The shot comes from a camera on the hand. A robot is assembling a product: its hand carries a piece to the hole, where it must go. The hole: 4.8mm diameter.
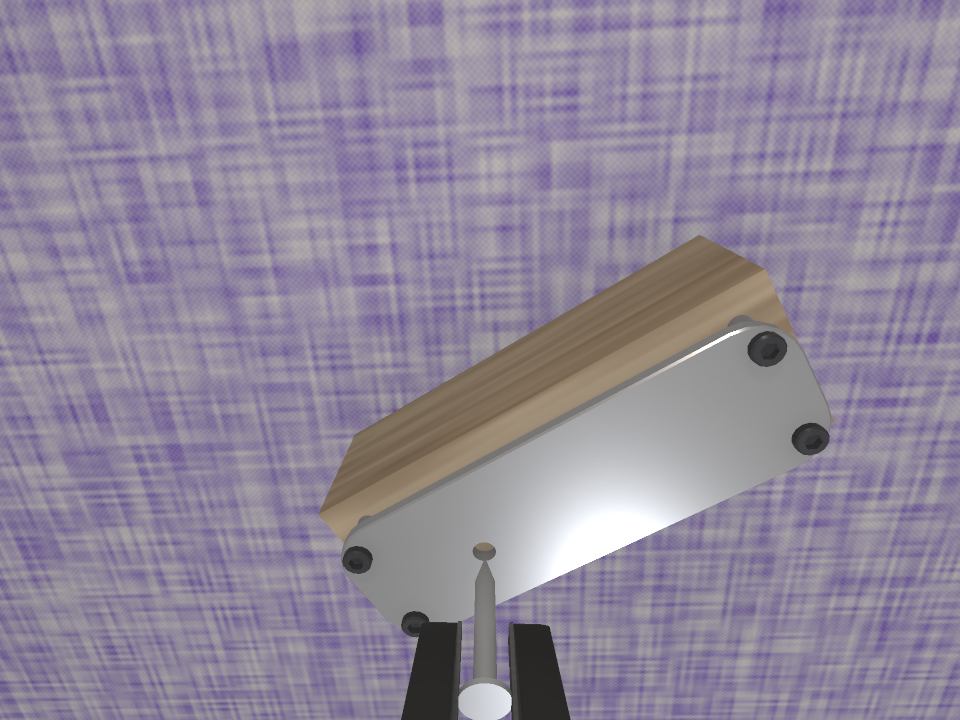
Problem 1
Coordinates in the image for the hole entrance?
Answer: (484, 551)

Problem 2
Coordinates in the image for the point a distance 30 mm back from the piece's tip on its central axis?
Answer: (485, 696)

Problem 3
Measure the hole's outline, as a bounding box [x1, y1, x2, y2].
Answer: [472, 542, 495, 560]

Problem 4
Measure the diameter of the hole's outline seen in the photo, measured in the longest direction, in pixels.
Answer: 23 px

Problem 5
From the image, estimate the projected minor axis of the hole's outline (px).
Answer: 18 px

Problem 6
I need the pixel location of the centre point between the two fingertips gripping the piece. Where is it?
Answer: (485, 630)

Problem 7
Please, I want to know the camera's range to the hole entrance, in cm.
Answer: 12.2 cm

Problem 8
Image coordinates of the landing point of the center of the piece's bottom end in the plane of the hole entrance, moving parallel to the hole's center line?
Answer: (485, 560)

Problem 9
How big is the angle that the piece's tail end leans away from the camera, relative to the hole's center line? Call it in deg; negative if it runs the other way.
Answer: 0

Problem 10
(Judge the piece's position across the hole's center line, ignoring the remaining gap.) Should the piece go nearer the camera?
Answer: Yes

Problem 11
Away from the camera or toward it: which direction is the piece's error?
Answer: Away from the camera.

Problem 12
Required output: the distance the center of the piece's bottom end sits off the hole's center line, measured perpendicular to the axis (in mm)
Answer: 2.3 mm
